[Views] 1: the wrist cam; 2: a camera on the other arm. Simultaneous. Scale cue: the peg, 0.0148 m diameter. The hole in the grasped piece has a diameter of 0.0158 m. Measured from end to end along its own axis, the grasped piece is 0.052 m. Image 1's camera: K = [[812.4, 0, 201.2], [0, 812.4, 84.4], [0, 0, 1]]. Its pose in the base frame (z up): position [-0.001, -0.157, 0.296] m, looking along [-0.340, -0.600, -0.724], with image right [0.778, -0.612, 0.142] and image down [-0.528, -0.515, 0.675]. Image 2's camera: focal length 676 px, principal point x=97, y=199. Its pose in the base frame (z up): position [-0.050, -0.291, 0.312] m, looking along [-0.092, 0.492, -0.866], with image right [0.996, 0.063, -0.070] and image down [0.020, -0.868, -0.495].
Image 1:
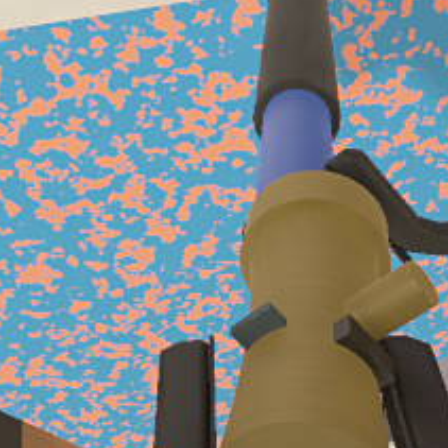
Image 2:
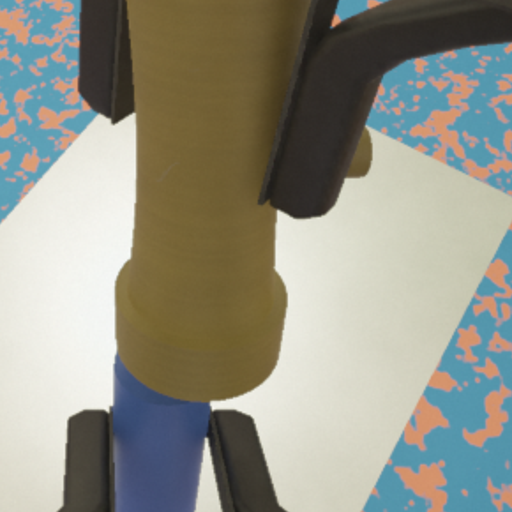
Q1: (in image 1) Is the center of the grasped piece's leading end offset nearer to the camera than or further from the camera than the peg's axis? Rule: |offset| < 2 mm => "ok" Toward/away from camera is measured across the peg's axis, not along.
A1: nearer
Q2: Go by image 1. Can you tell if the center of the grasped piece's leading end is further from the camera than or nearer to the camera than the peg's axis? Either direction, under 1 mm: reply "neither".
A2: nearer
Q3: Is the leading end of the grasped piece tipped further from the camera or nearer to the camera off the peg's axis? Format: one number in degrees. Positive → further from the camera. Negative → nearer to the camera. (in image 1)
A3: 0
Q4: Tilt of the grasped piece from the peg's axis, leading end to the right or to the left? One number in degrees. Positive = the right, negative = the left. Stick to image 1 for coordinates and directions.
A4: 3
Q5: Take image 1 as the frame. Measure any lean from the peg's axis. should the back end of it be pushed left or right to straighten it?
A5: right
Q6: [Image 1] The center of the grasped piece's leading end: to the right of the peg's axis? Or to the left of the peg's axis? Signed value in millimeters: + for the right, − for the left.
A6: 3.3
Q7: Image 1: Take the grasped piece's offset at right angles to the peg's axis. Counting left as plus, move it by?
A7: 3.3 mm
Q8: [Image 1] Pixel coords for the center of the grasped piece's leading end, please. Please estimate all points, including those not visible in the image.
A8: x=316, y=232
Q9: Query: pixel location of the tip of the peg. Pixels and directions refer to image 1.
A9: x=295, y=228
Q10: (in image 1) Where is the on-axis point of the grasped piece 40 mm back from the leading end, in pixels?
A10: x=307, y=412
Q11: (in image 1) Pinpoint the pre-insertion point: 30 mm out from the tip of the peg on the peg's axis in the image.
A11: x=294, y=344
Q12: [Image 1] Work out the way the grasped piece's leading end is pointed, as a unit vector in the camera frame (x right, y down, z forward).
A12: [0.16, -0.36, 0.92]
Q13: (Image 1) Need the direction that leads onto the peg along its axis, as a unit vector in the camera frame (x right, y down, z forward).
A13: [0.11, -0.36, 0.93]
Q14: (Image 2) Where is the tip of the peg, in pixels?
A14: x=164, y=364
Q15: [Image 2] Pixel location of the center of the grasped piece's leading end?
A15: x=196, y=339
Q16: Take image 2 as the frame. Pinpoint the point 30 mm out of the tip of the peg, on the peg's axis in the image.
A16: x=178, y=192
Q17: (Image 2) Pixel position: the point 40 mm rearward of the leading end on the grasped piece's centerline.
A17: x=213, y=70
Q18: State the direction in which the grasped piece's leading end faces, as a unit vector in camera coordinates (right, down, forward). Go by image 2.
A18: [0.03, 0.84, 0.54]
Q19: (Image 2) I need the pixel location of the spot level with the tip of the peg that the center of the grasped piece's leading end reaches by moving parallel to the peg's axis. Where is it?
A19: x=193, y=365
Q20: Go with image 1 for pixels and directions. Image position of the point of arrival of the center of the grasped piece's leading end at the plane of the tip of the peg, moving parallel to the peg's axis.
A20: x=315, y=215
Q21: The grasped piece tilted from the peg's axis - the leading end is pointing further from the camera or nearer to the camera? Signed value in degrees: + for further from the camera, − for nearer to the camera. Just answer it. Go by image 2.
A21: -1
